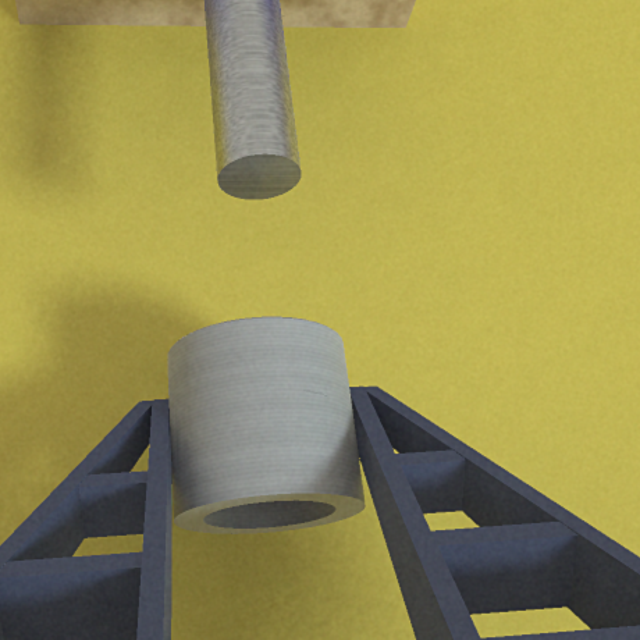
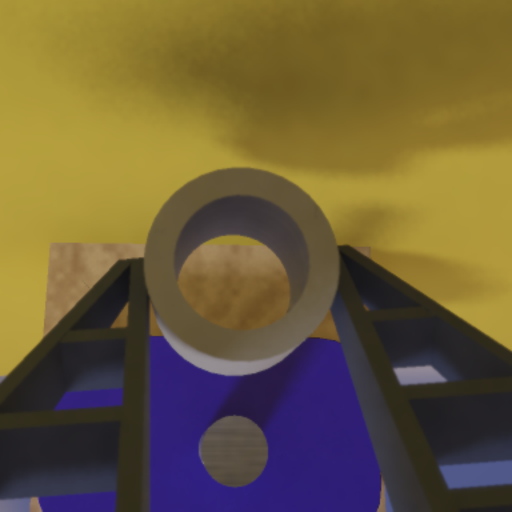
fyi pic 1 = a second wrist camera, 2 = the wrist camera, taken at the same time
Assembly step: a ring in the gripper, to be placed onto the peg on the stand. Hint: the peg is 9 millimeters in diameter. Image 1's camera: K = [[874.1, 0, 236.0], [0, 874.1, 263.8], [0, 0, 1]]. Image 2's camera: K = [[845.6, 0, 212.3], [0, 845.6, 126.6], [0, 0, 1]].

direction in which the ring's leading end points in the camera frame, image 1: [-0.07, -0.89, 0.45]
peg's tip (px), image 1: (259, 177)

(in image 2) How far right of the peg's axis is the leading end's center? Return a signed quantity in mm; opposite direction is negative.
-0.6

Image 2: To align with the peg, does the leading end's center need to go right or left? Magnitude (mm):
right, 0.6 mm
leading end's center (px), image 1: (255, 351)

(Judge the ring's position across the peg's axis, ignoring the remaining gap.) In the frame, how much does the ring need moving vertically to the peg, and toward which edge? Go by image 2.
19.3 mm, toward the bottom edge
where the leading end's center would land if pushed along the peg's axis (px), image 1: (247, 261)
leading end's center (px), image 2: (233, 290)
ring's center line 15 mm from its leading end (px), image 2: (239, 268)
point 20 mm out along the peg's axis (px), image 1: (277, 353)
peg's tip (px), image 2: (234, 450)
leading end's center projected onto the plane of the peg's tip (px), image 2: (229, 305)
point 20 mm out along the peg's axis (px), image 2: (243, 452)
